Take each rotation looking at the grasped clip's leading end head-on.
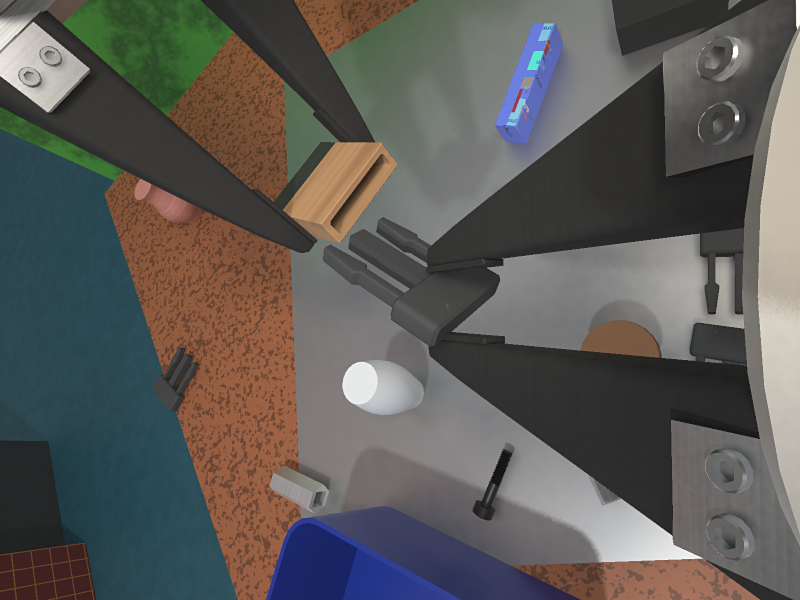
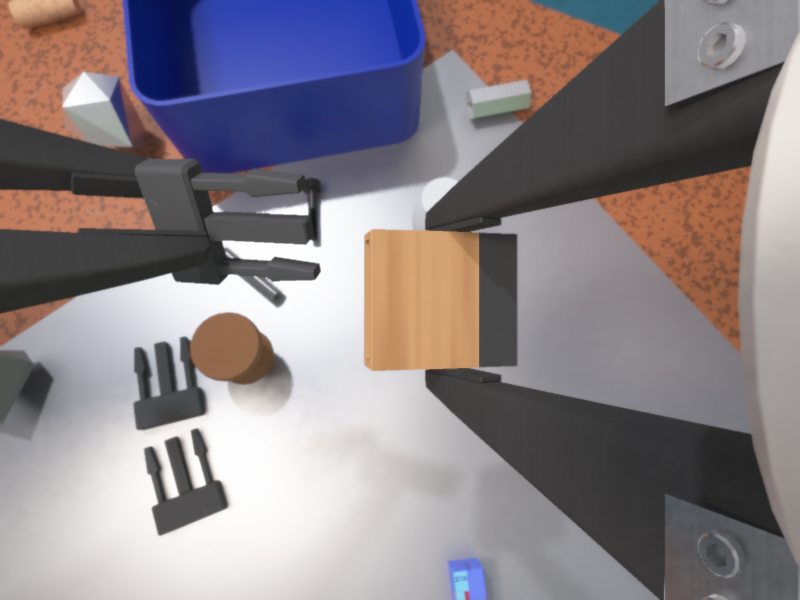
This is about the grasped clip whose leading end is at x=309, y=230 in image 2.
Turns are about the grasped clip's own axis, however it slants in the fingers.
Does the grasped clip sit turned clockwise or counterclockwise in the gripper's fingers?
clockwise
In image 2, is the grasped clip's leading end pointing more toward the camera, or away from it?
toward
